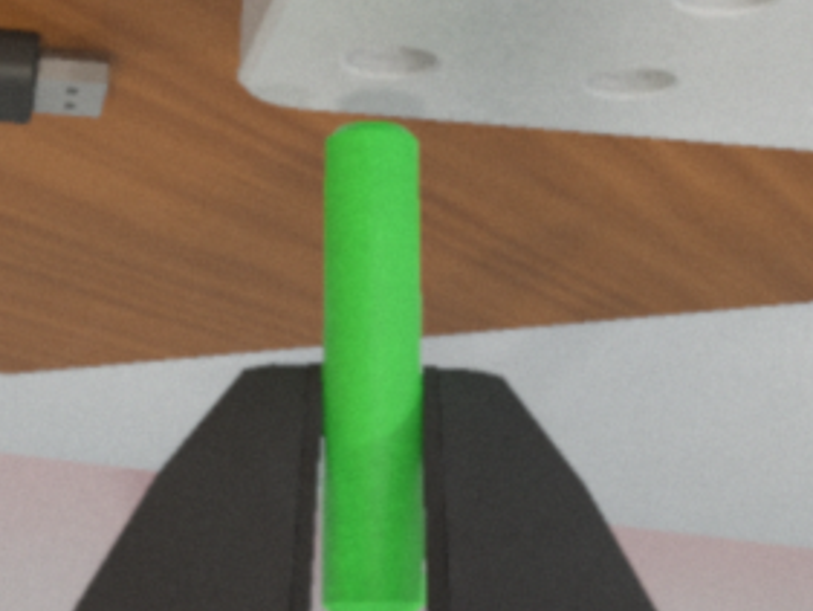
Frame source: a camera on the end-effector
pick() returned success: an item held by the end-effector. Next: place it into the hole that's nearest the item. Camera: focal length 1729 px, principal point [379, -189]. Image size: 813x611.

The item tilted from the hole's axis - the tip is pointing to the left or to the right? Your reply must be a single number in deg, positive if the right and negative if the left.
-1.0
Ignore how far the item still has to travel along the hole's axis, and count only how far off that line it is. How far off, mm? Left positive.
1.9 mm
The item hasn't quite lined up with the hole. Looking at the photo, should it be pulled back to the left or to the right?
It should be pulled back to the right.
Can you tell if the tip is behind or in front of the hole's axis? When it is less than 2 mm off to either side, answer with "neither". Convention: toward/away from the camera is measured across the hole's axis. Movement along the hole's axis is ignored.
neither
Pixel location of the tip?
[371, 131]
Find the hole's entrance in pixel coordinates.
[390, 63]
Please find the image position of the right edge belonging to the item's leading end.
[406, 131]
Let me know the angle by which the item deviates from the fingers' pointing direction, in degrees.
45.7 deg
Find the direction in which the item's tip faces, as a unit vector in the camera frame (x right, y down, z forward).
[0.00, -0.89, 0.46]
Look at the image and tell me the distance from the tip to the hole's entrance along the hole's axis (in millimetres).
7.6 mm
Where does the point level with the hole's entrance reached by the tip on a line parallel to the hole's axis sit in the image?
[372, 62]
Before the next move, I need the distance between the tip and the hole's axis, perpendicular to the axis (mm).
1.9 mm
